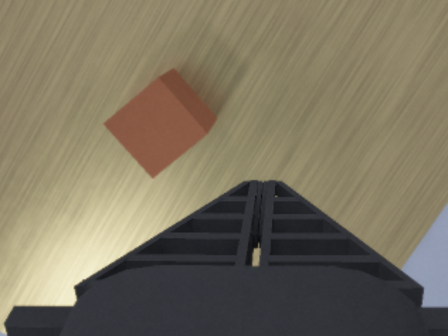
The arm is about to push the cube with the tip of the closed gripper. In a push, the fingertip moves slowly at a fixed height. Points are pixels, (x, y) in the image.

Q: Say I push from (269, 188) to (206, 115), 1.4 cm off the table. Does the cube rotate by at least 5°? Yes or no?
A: Yes
